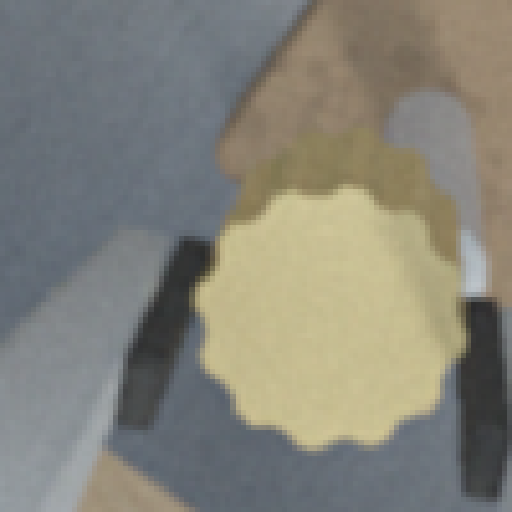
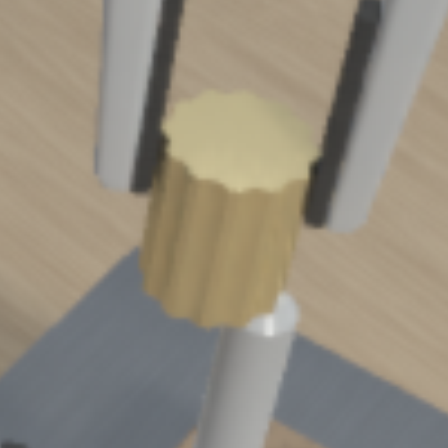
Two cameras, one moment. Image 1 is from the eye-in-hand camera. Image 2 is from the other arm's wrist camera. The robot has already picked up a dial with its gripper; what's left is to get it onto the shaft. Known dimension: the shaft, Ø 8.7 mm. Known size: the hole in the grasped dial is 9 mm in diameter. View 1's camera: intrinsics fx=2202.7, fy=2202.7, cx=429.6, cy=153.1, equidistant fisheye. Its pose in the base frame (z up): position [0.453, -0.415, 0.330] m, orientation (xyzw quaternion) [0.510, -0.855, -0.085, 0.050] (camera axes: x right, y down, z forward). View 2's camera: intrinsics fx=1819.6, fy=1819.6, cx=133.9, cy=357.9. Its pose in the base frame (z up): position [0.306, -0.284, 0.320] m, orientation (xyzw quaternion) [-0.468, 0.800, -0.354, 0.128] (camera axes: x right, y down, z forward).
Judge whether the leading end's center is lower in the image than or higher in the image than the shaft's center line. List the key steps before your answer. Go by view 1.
Leading end at [343, 242], shaft at [428, 280]
Gap along the axis ≈ 0.2 mm
Pushed straight on, it lands at [343, 242]
Its miss has a component of 38.1 px toward the top of the picture
Scale that way ≈ 13.12 px/mm
Offset = 38.1 / 13.12 = 2.9 mm
Final answer: Higher
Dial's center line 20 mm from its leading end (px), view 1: [331, 315]
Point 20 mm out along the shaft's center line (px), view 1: [428, 357]
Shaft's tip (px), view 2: [265, 296]
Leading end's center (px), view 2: [211, 276]
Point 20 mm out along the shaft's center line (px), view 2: [298, 168]
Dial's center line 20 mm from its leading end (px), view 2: [239, 147]
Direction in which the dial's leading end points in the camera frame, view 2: [-0.13, 0.69, 0.72]
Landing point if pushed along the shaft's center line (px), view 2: [210, 277]
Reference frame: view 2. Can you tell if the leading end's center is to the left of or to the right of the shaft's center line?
Left
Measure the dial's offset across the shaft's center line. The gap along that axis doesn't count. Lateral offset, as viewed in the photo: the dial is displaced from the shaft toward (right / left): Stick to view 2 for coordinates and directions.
Left
